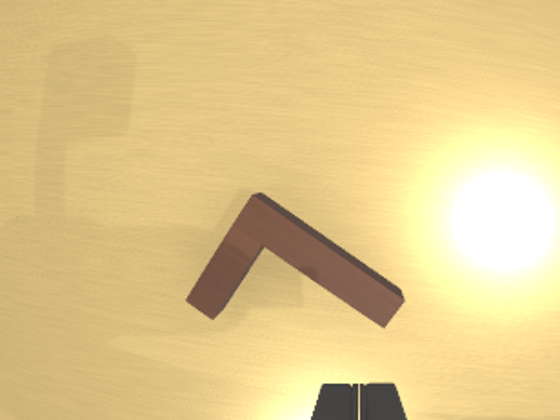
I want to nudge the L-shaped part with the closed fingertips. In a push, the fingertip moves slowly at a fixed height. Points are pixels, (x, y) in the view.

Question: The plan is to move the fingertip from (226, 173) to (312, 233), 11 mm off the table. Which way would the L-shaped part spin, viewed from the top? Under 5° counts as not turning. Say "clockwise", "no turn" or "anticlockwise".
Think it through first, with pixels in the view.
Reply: In the view, it goes mostly right.
The center of mass is at (287, 262).
The push's line passes above the center of mass.
Pushing right, above the center of mass, turns it clockwise.
Answer: clockwise
